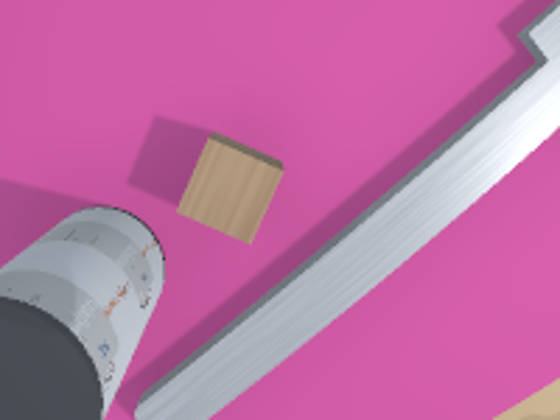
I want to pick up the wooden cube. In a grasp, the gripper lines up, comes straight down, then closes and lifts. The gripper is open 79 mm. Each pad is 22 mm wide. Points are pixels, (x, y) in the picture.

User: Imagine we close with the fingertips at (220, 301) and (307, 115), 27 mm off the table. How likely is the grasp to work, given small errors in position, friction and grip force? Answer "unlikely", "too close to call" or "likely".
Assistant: too close to call
